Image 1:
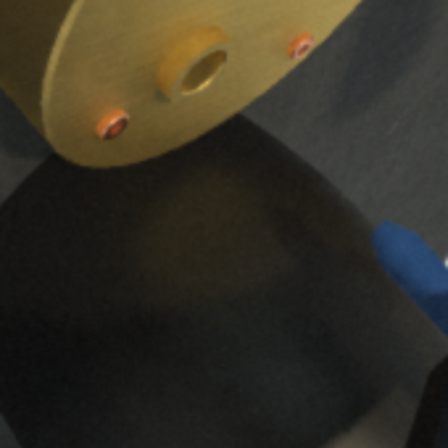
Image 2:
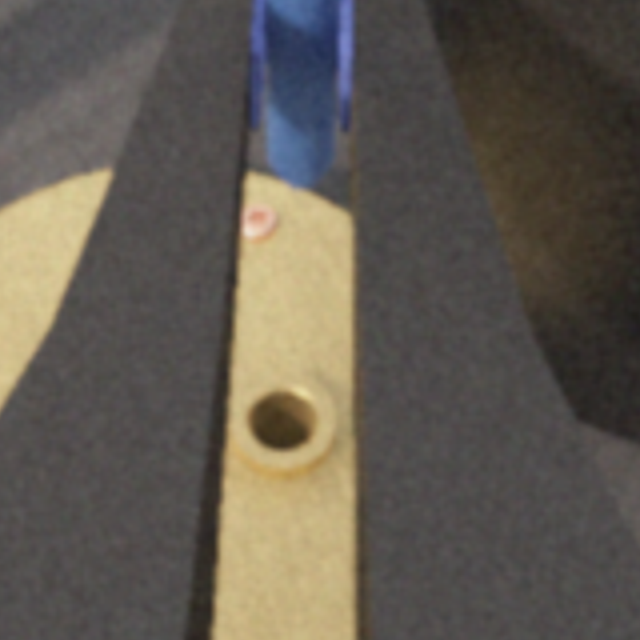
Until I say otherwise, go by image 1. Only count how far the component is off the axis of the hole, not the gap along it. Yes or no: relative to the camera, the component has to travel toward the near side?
Yes

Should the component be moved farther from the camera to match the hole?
No

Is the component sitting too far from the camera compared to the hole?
Yes

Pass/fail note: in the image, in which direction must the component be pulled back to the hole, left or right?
Left

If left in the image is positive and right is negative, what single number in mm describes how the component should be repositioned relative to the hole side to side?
+3 mm

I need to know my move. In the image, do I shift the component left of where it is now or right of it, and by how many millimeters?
Left of it, 3 mm
